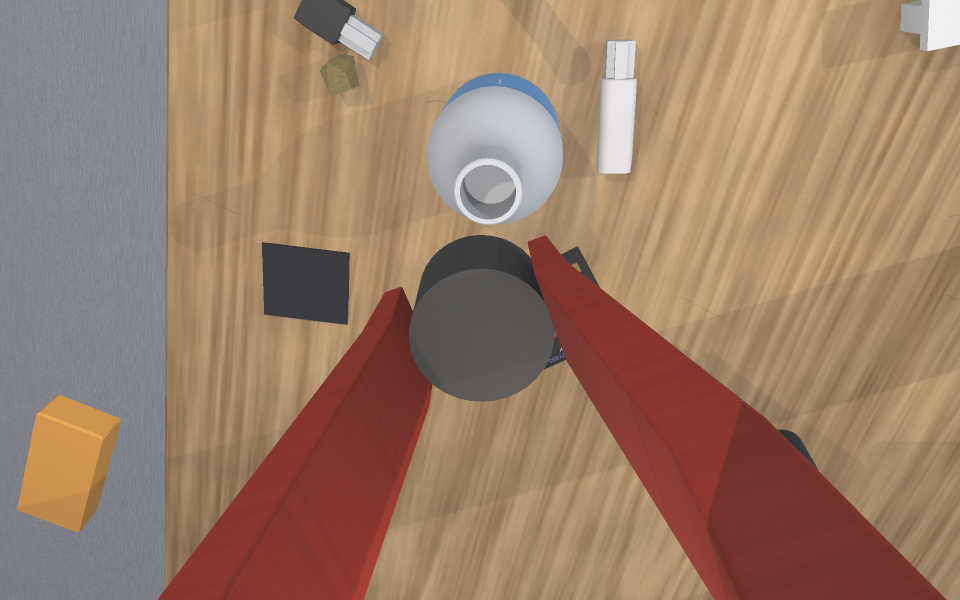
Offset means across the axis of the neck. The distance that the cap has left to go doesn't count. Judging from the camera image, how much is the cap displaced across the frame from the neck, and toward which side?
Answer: 2.9 mm toward the right

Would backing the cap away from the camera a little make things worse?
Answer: No

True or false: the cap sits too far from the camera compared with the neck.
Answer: False

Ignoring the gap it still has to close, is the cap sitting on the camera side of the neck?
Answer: Yes

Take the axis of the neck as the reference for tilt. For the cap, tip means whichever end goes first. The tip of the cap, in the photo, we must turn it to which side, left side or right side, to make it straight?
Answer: right

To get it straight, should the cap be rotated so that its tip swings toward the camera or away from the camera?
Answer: Toward the camera

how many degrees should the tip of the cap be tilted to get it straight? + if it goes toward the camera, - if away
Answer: +5°
